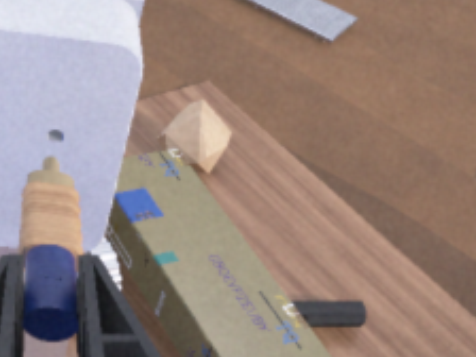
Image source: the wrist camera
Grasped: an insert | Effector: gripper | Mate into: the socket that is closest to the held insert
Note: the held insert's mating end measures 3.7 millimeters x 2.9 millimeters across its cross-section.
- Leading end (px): (50, 164)
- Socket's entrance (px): (55, 136)
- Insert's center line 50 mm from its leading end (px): (50, 268)
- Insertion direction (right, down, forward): [-0.02, -0.74, 0.67]
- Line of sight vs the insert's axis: 20°
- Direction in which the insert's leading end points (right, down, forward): [-0.03, -0.47, 0.88]
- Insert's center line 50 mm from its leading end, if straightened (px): (49, 348)
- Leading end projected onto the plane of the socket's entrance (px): (50, 137)
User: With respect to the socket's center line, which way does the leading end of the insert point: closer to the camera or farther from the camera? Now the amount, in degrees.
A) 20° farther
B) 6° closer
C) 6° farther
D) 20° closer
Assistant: A
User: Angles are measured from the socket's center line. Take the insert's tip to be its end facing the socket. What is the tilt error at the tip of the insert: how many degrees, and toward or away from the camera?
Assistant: 20° away from the camera
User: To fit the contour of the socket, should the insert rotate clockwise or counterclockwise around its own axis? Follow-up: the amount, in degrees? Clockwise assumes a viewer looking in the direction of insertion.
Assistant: Unclear from this view: probably between 18° clockwise and 19° counterclockwise. I'd look again from closer, or from another side.
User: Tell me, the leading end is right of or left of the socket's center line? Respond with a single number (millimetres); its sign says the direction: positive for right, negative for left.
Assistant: -1.0
